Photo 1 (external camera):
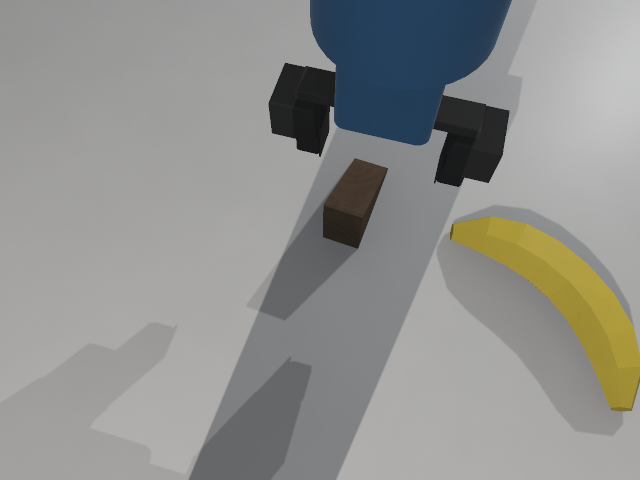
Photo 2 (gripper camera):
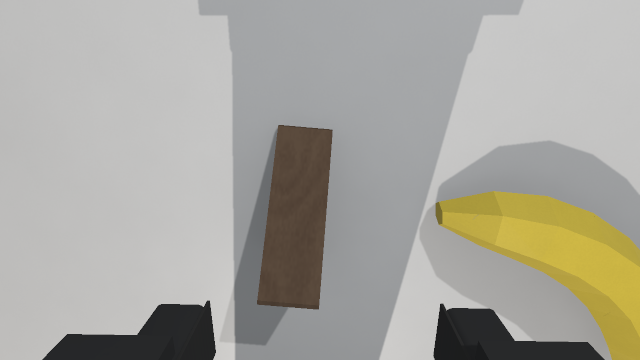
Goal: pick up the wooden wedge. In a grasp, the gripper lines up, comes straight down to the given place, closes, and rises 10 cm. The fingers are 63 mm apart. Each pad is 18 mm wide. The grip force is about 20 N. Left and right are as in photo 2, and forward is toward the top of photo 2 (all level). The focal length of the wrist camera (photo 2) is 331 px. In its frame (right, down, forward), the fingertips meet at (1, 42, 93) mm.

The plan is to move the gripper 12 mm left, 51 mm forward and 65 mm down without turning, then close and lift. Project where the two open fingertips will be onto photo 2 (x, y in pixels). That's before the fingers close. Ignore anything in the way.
(222, 115) and (371, 116)

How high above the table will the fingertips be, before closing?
11 mm

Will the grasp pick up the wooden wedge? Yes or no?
No

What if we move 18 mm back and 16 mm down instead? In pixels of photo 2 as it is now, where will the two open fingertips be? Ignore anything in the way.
(233, 336) and (416, 339)

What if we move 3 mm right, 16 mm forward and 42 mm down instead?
(252, 213) and (414, 215)

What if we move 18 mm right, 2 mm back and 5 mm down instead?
(279, 320) and (492, 323)
